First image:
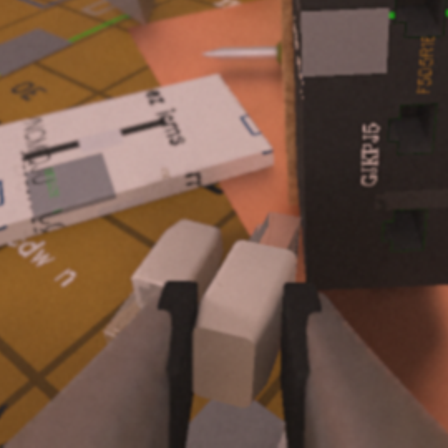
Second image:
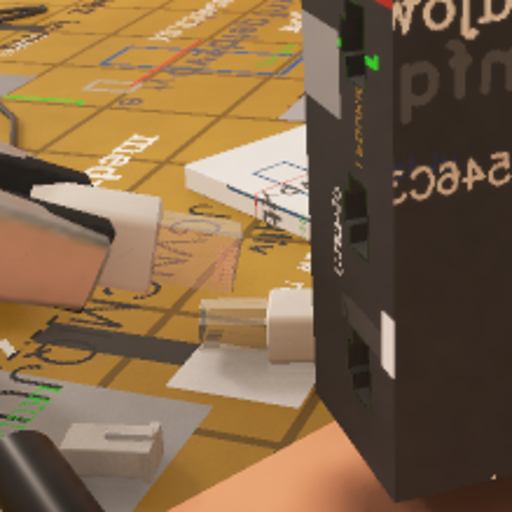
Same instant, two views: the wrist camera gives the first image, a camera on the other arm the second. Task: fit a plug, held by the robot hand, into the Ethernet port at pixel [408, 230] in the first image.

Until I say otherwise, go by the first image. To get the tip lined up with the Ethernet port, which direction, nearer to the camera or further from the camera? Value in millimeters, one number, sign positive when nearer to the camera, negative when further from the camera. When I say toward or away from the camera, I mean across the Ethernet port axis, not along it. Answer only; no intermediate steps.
-15
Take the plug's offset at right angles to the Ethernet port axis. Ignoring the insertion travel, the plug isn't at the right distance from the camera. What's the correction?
Move it farther from the camera.
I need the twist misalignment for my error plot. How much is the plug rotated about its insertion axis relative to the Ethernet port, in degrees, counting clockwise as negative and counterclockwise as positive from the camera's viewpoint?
-4°
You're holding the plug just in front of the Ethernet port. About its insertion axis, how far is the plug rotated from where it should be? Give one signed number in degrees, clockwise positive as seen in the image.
+4°
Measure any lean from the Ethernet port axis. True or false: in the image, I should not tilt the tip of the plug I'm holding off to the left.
False
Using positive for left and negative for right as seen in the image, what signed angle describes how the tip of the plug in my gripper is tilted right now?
-13°
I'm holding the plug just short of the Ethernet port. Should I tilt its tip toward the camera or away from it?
Toward the camera.
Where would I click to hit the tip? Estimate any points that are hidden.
(283, 239)
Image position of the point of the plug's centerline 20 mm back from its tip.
(256, 296)
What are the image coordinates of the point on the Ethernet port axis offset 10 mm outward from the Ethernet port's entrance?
(418, 262)
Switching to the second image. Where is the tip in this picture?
(237, 258)
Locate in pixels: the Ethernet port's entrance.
(361, 369)
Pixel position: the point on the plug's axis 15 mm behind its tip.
(156, 245)
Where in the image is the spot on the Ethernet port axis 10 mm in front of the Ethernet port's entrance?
(305, 381)
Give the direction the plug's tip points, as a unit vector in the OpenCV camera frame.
[0.98, 0.15, 0.09]
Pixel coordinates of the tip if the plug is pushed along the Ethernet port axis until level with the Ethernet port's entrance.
(301, 246)
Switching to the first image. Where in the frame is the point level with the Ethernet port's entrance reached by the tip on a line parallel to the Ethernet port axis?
(281, 198)
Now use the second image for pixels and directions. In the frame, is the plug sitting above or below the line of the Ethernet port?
Above
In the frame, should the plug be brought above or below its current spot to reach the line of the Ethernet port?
Below
